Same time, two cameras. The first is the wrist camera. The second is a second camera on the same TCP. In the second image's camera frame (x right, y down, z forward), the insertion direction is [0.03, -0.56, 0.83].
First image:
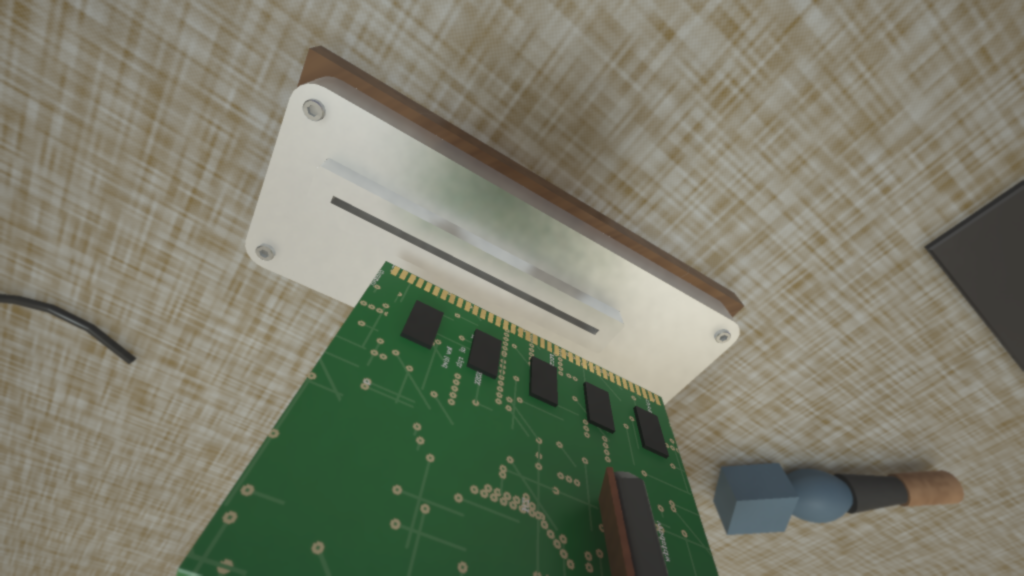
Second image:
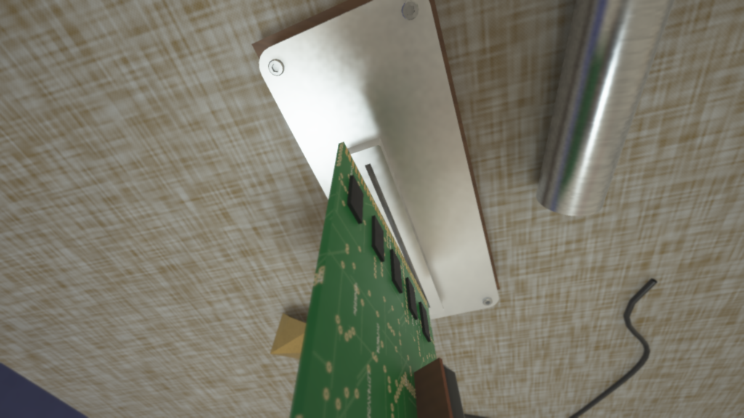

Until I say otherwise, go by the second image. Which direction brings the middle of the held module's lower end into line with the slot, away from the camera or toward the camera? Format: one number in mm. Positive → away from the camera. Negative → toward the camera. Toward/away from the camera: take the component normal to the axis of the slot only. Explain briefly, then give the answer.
The second image: leading end at x=392, y=239, slot at x=402, y=247
The first image: leading end at x=531, y=335, slot at x=477, y=272
Let g be the gap along the axis, d the offset away from the second image's camera, and s the offset to the right in the second image
s ≈ -3.6 mm
In the second image it looks -2.9 mm out along the axis: 0.66 g + 0.75 d + 0.02 s = -2.9
In the first image it looks 13.7 mm out along the axis: 0.51 g - 0.53 d + 0.67 s = 13.7
Solving: g = 14.5 mm, d = -16.5 mm
Answer: 16.5

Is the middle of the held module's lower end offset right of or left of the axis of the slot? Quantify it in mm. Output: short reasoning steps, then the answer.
Leading end at x=392, y=239, slot at x=402, y=247
Gap along the axis ≈ 14.4 mm
Pushed straight in, it lands at x=391, y=214
Its miss has a component of 9.3 px left
Scale that way ≈ 2.63 px/mm
Offset = 9.3 / 2.63 = 3.5 mm
Answer: Left, 3.5 mm

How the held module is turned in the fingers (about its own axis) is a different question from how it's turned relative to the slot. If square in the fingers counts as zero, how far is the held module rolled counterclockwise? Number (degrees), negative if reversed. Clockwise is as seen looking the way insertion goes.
-27

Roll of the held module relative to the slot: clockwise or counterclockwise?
Counterclockwise
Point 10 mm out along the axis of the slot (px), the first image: x=474, y=293
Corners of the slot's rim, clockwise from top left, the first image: x=338, y=198, x=596, y=328, x=591, y=333, x=335, y=205
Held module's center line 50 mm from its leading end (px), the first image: x=524, y=539
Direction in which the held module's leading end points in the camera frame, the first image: [0.06, -0.50, 0.86]
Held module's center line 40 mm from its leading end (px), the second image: x=400, y=358
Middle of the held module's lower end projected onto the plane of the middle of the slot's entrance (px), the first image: x=529, y=301
